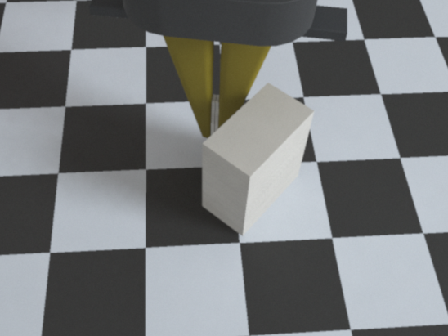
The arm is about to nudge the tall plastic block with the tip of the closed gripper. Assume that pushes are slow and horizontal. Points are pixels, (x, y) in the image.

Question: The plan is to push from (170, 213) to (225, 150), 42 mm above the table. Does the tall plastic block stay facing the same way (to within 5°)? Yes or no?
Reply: No
